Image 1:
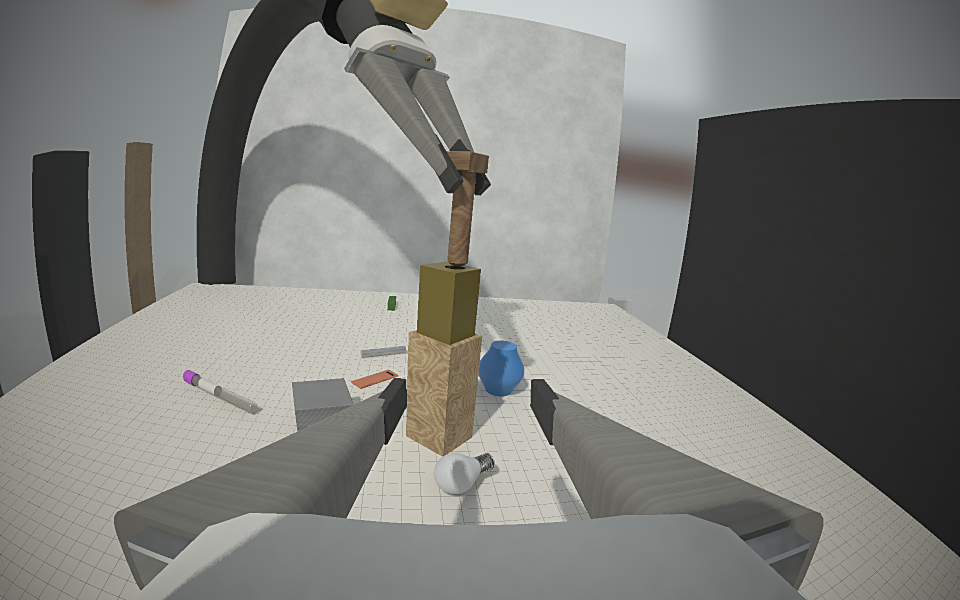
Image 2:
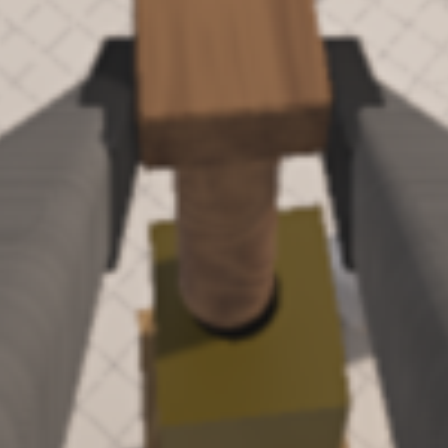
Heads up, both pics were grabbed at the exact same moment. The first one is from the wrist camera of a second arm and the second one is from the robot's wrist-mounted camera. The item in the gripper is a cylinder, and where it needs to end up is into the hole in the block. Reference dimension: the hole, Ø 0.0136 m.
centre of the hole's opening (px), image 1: [455, 267]
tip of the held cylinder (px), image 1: [457, 264]
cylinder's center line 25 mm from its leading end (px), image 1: [460, 225]
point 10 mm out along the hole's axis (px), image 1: [456, 252]
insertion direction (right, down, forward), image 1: [-0.09, 0.96, 0.26]
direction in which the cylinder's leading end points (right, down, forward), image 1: [-0.09, 0.96, 0.26]
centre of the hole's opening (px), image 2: [234, 293]
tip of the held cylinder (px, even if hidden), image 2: [226, 283]
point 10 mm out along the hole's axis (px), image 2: [234, 267]
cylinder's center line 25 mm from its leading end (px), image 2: [226, 211]
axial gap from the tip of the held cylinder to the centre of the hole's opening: 2 mm
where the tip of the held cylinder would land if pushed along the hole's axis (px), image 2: [226, 288]
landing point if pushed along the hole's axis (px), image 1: [457, 267]
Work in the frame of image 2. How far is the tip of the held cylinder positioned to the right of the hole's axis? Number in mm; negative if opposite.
-1
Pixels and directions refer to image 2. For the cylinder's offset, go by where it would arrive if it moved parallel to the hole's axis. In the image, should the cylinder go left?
No
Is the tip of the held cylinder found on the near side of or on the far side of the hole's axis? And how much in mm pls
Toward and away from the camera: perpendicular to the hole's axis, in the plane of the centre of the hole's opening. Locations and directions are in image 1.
0 mm
